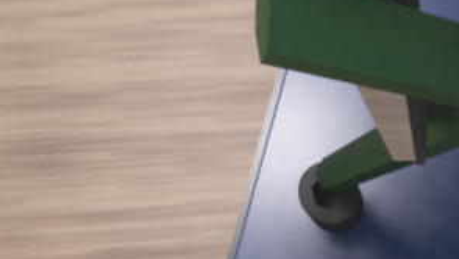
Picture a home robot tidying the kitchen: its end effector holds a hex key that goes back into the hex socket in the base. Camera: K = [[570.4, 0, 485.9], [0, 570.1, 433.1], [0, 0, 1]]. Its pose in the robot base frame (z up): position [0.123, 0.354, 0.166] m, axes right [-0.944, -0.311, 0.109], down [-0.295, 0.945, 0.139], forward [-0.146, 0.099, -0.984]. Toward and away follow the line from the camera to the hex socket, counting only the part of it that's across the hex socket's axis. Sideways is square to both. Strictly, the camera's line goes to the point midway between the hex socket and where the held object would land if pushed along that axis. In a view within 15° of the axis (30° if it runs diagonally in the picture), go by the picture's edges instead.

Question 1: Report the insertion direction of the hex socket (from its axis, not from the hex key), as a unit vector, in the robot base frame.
[0.00, 0.00, -1.00]

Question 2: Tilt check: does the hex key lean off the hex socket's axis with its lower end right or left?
left

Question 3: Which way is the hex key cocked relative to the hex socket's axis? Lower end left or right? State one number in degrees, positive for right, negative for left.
-17.2

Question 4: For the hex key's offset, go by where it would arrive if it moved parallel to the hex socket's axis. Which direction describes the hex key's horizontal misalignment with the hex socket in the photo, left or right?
Right

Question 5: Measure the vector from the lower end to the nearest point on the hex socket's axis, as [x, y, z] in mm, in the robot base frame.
[-0.3, 2.8, 0.0]

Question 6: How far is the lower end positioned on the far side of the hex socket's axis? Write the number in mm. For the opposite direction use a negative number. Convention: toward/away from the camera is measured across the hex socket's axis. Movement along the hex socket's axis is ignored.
2.1

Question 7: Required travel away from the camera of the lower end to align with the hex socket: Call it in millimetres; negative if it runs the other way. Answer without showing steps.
-2.1

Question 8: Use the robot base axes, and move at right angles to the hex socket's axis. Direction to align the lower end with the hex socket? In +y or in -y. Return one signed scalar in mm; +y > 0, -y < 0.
2.8

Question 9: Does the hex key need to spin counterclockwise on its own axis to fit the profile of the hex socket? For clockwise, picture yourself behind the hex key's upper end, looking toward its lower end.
no

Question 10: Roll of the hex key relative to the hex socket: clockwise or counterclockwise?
counterclockwise

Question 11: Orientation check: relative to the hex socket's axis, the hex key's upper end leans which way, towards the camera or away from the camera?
towards

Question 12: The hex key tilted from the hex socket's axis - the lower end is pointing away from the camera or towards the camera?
away
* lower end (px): (330, 175)
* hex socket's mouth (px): (328, 192)
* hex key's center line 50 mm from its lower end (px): (447, 120)
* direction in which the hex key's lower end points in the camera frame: [-0.50, -0.25, 0.83]
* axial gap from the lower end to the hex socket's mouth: 1.2 mm
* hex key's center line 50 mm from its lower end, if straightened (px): (252, 27)
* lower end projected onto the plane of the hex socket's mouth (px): (331, 177)
